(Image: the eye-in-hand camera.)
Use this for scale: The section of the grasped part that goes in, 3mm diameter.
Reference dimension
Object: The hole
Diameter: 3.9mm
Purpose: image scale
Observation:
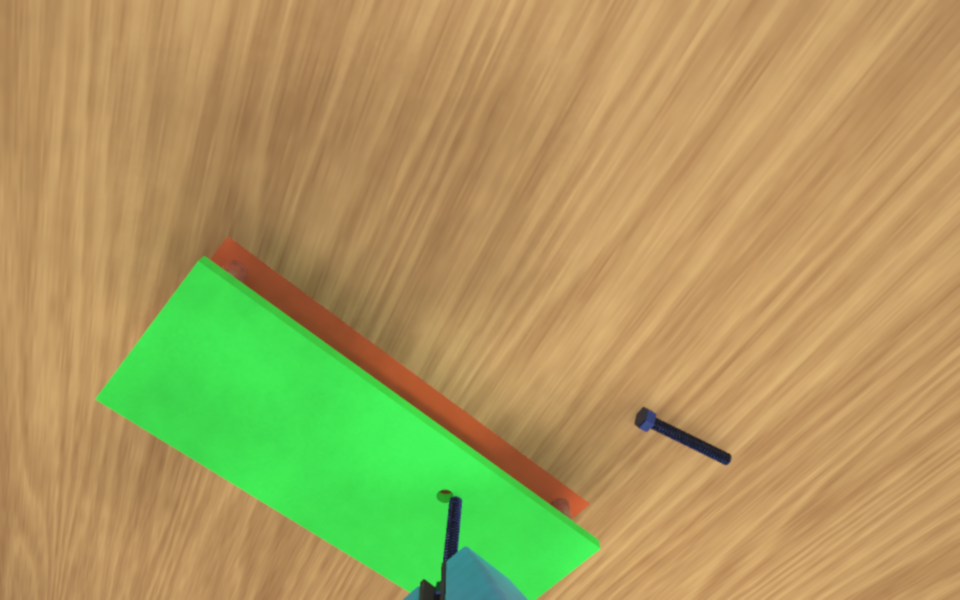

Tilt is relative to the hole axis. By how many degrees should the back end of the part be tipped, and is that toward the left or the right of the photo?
2.1°, toward the right.

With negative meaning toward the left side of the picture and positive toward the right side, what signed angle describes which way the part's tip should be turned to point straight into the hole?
-2.1°

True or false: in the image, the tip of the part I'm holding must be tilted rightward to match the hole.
False

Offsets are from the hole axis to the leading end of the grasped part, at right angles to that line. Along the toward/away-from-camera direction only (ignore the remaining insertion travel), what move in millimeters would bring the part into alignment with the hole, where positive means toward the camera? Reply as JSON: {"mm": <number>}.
{"mm": -0.9}

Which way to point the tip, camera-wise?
Away from the camera.

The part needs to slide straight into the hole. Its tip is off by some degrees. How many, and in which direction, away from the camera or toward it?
7.1 degrees, toward the camera.

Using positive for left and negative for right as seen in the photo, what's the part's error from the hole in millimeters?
-2.5 mm

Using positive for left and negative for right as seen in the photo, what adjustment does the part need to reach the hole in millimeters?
+2.5 mm
